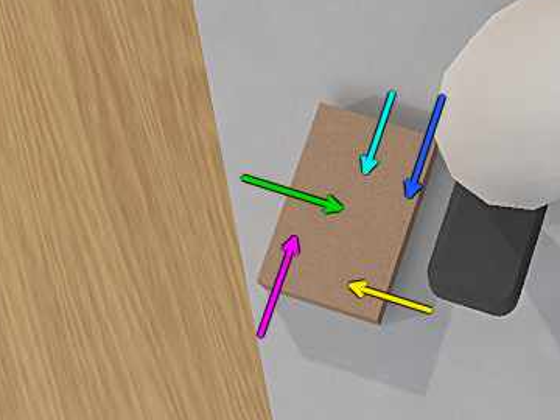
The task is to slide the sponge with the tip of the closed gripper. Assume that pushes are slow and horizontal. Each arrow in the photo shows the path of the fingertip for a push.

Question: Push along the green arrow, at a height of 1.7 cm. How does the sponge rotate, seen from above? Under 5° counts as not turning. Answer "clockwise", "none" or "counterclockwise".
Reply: none
